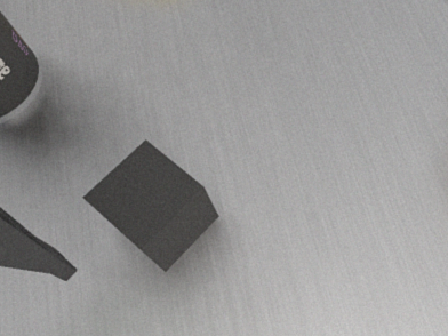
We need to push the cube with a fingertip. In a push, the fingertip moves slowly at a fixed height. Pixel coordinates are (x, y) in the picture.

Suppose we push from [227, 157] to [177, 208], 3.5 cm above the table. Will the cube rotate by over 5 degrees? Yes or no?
Yes
